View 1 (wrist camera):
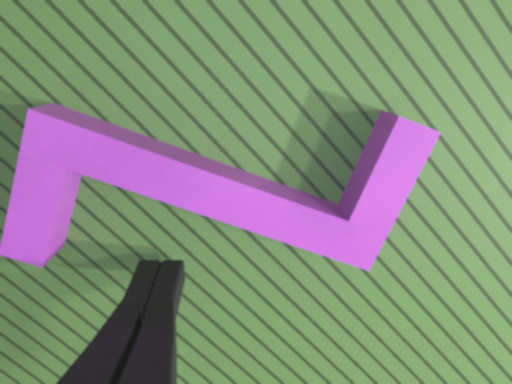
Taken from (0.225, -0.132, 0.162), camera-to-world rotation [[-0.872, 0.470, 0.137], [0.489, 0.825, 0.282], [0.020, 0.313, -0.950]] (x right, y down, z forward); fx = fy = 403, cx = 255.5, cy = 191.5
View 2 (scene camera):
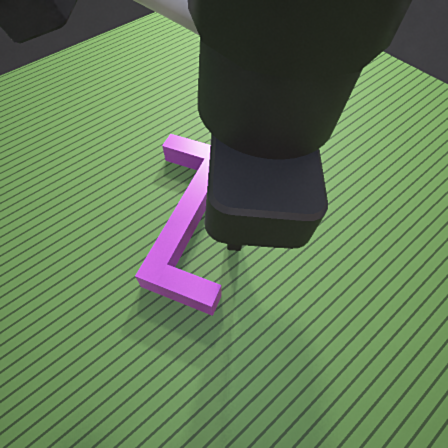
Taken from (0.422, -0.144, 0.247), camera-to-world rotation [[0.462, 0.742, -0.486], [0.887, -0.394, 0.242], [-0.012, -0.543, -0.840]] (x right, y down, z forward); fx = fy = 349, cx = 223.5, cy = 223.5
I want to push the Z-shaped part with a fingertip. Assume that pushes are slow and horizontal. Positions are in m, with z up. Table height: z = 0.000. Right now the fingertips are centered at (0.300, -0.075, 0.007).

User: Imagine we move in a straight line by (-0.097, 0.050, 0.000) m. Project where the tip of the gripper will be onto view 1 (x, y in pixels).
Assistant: (413, 259)

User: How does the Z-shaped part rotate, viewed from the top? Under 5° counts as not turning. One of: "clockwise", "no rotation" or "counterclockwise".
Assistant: no rotation
